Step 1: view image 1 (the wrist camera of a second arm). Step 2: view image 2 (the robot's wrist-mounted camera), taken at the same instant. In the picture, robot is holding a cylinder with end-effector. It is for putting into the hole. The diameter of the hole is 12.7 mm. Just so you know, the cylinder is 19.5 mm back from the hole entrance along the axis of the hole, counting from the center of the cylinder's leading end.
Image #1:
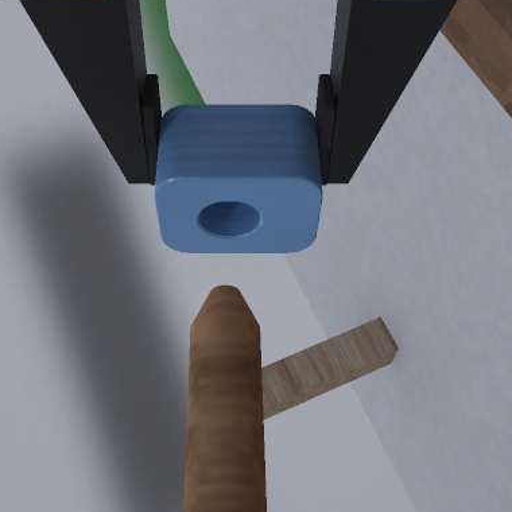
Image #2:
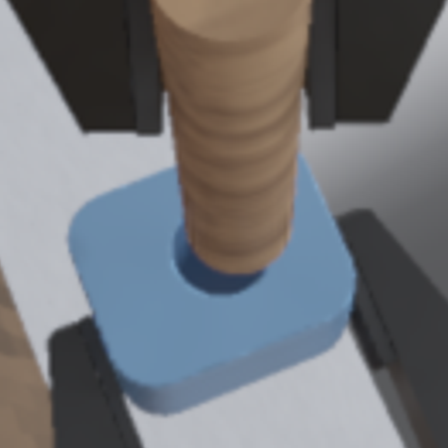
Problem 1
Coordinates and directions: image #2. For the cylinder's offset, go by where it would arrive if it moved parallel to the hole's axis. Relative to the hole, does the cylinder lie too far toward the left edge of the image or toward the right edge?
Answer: It lies too far toward the right edge.
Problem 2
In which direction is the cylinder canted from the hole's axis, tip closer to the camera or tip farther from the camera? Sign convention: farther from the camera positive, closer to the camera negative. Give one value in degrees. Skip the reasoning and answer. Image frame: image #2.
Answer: 2
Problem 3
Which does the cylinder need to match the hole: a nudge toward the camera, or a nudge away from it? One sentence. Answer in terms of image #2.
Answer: It needs a nudge away from the camera.
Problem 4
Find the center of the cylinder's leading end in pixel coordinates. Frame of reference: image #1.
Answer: (225, 292)
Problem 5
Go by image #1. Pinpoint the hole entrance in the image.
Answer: (229, 220)
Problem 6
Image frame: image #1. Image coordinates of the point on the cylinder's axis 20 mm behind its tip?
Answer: (225, 399)
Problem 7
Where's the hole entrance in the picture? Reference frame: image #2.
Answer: (221, 247)
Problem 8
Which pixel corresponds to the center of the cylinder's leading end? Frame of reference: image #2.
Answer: (239, 237)
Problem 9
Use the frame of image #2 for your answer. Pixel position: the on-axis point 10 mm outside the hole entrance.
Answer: (219, 224)
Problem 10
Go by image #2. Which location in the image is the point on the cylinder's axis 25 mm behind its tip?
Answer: (237, 176)
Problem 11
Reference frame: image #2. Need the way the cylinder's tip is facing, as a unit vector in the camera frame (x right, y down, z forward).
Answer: [0.01, 0.32, 0.95]
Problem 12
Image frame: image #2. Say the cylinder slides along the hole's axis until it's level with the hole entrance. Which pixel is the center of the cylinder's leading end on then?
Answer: (240, 281)
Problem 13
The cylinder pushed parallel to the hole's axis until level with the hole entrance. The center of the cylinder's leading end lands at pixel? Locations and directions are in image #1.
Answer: (226, 206)
